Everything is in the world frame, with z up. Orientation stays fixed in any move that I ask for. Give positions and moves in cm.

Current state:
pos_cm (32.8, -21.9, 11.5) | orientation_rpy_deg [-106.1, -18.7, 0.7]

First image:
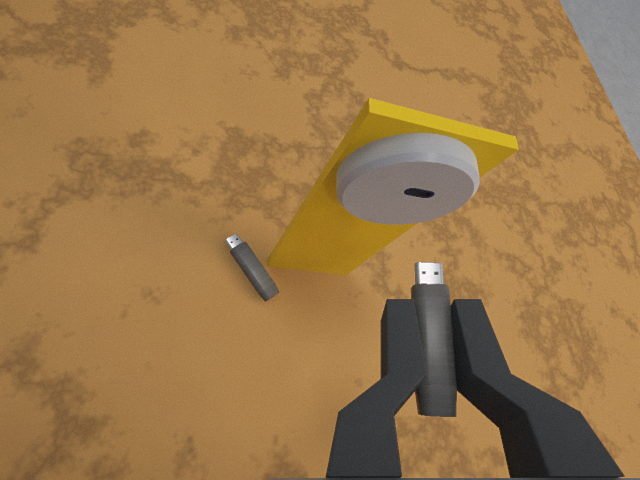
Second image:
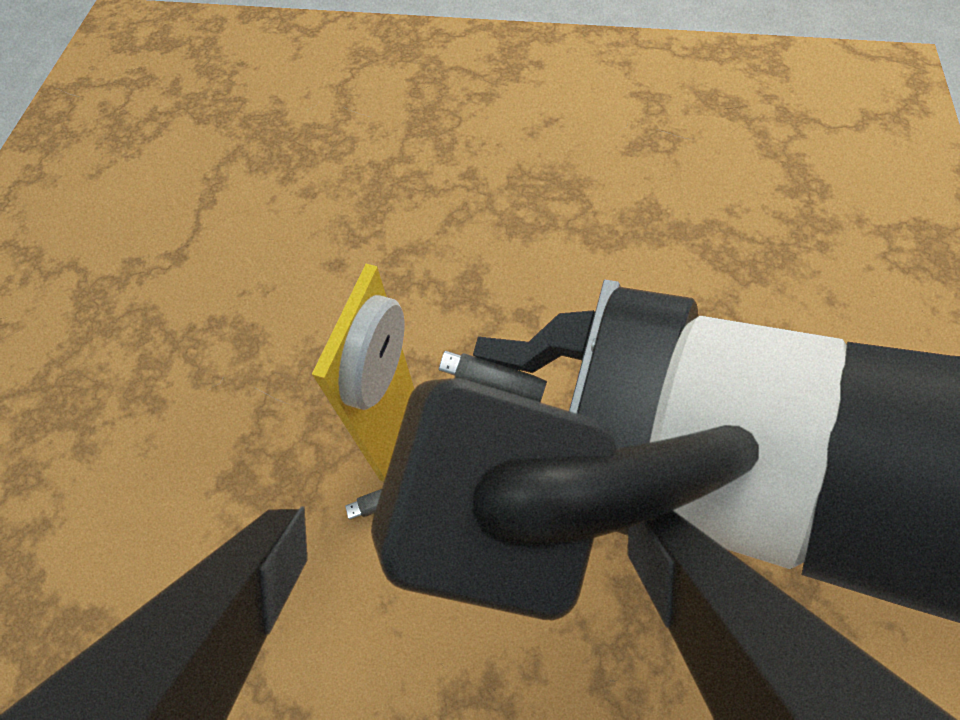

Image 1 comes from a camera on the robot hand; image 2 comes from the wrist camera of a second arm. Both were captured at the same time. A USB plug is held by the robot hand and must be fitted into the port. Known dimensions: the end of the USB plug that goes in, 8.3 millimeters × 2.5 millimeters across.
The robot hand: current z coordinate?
11.5
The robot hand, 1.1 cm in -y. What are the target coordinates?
(32.8, -23.0, 11.5)
